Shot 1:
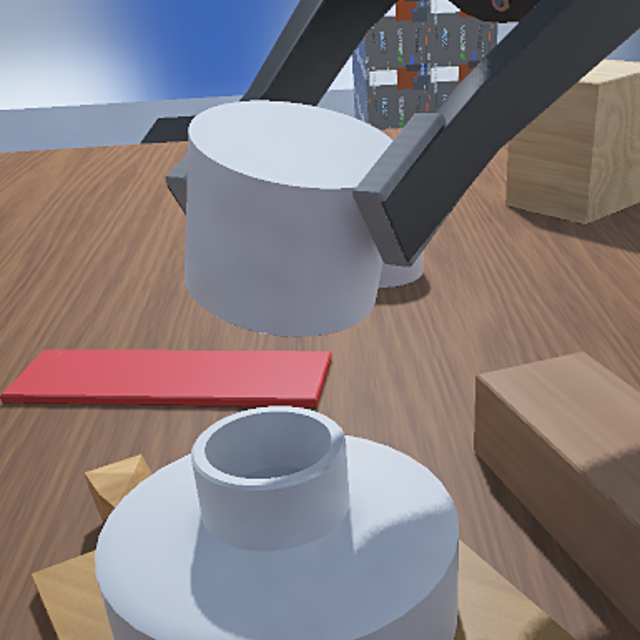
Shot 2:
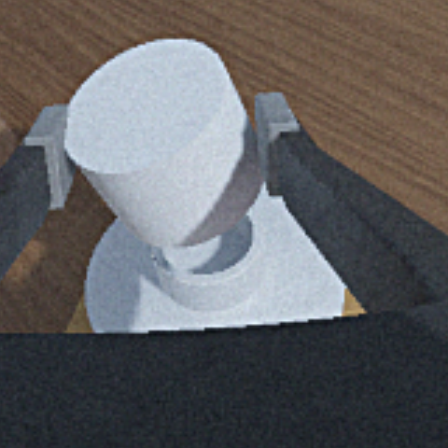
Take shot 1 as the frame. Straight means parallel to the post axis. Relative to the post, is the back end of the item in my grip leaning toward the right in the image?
Yes

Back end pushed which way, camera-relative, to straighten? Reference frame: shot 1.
Away from the camera.

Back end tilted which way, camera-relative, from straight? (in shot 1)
Toward the camera.

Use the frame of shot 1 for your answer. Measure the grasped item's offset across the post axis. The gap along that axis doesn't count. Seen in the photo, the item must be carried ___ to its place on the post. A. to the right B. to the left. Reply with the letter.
B

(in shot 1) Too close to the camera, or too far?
Too far.

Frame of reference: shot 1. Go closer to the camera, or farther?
Closer.
